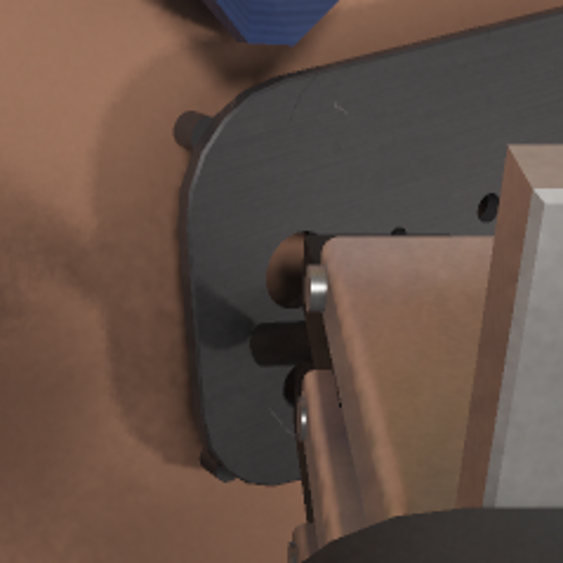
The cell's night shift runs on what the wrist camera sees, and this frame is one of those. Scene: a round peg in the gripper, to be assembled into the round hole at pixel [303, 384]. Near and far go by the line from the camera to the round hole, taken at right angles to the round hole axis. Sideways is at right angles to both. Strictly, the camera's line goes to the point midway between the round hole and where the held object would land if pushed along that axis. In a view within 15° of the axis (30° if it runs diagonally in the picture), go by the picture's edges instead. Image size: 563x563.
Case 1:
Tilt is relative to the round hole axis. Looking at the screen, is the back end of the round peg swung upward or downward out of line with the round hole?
upward
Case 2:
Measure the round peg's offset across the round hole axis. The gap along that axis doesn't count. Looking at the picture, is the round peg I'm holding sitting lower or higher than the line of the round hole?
higher
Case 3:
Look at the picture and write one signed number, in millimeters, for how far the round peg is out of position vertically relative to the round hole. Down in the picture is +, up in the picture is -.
-2.1 mm
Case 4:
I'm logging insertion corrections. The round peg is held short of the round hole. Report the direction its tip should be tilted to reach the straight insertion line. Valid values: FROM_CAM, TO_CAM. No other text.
FROM_CAM
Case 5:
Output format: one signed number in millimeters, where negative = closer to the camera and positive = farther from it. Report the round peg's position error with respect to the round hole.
-12.7
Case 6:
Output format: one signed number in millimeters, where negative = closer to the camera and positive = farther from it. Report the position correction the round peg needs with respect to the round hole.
12.7
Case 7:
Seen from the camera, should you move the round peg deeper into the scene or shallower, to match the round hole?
Deeper
